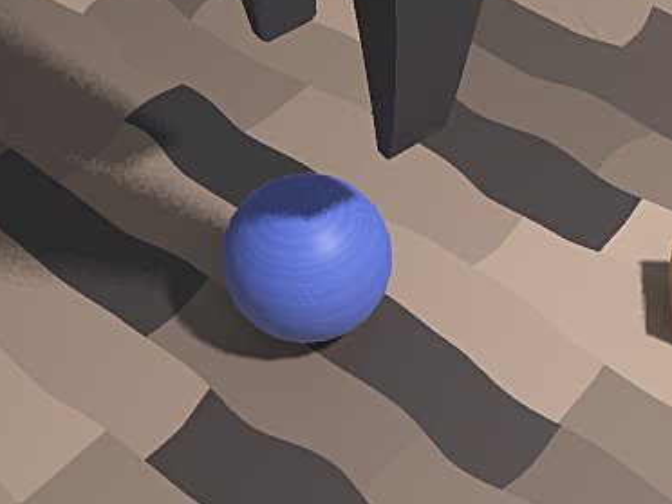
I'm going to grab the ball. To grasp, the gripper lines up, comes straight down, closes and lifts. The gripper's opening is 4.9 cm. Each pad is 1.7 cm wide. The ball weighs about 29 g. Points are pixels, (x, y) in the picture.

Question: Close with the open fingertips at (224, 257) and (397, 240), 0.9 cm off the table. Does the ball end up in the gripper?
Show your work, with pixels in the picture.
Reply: Way in: clear.
The fingers overlap it by 3.6 cm from their tips.
Width at the pads: 4.3 cm
Once gripped, the pads press on it about 20° from head-on.
Weight: about 29 g
Center of mass: (307, 257), 1.5 cm horizontally from the middle of where it's gripped
The pads can hold that.
Answer: Yes
